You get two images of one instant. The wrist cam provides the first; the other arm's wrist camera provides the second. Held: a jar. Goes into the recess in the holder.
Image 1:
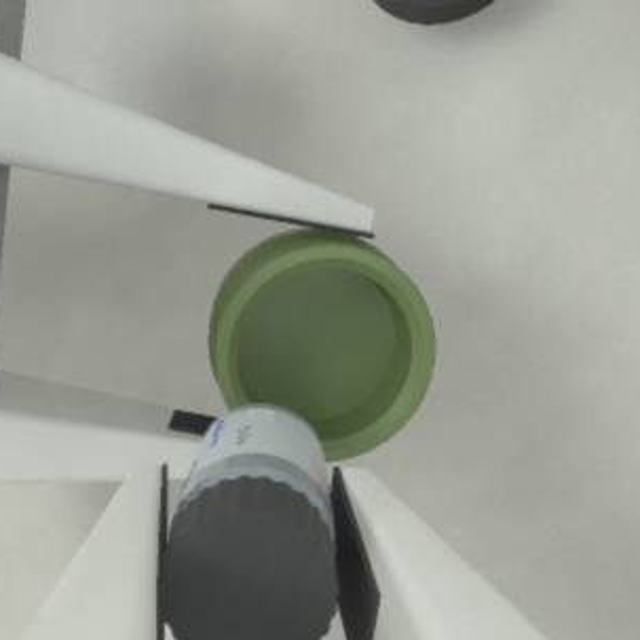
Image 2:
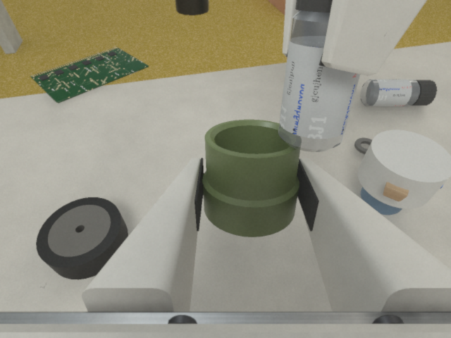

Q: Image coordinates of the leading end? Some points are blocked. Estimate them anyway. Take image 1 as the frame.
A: [260, 462]
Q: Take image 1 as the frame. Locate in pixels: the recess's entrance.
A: [325, 358]
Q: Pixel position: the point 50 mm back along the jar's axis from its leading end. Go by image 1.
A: [246, 592]
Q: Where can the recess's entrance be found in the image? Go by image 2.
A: [252, 135]
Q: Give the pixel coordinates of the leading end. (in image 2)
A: [308, 139]
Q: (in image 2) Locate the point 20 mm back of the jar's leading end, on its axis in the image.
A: [320, 80]
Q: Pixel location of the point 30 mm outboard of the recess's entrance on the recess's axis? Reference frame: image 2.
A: [257, 45]
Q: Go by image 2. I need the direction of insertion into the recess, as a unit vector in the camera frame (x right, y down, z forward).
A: [0.00, 0.87, 0.49]
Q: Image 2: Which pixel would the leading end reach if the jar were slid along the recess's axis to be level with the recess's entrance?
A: [308, 142]
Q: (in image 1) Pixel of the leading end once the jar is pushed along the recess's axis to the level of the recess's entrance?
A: [260, 460]
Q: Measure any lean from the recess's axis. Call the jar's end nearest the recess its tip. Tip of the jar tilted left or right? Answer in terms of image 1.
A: Right
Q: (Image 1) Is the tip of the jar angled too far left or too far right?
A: Too far right
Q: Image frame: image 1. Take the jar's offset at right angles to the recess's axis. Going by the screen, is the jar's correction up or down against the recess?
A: The correction is up on the screen.
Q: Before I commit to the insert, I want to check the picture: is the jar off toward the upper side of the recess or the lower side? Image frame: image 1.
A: It's off toward the lower side in the picture.
